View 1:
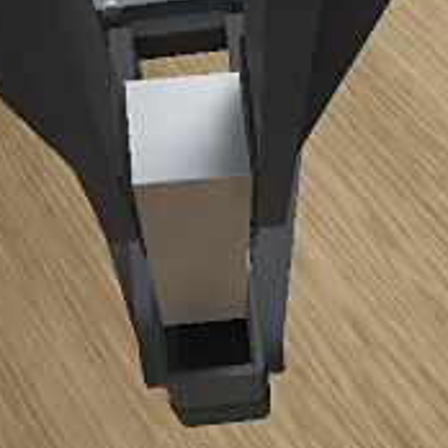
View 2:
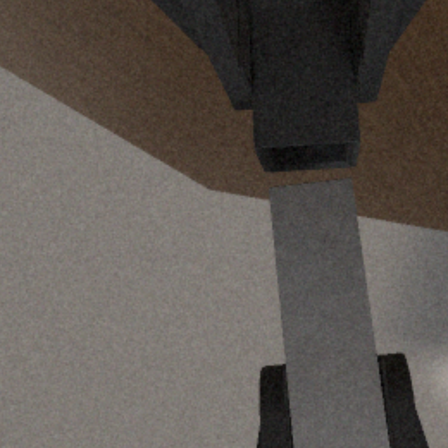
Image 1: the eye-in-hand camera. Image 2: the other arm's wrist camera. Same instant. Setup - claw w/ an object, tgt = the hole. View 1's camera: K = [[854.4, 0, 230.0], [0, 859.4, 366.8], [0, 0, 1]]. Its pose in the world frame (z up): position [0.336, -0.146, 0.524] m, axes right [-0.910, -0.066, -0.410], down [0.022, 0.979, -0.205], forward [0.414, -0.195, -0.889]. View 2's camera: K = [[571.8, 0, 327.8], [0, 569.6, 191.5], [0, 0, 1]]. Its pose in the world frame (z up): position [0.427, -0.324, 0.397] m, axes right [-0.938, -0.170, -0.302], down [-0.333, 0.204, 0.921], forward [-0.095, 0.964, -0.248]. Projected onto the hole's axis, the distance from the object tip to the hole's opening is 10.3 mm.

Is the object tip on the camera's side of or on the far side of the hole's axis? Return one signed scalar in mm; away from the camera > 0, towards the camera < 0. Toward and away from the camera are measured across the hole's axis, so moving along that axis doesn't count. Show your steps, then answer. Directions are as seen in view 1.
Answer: View 1: tip at (200, 283), hole at (205, 326)
View 2: tip at (311, 193), hole at (308, 157)
Let g be the gap along the axis, d the offset away from view 1's camera, and s the offset to the right in view 1
s ≈ 1.4 mm
In view 1 it looks 9.1 mm out along the axis: 0.27 g + 0.96 d - 0.01 s = 9.1
In view 2 it looks 8.2 mm out along the axis: 0.96 g - 0.26 d - 0.05 s = 8.2
Solving: g = 10.4 mm, d = 6.6 mm
So: +6.6
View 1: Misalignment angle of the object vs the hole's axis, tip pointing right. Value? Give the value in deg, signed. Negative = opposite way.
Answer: -4
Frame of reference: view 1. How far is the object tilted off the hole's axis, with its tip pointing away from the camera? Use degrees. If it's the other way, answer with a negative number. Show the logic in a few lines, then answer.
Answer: If it were straight, the object would be seen about 18° from end-on
It's seen about 23° from end-on
Its back end leans 23 - 18 = 5° away from the camera, so its tip points towards the camera
So: -5
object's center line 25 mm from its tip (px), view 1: (195, 231)
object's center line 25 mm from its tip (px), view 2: (324, 304)
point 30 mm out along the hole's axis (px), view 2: (316, 282)
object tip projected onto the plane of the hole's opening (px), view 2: (309, 150)
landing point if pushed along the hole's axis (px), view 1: (204, 297)
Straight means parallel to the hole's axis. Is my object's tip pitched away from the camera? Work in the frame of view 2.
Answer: Yes.
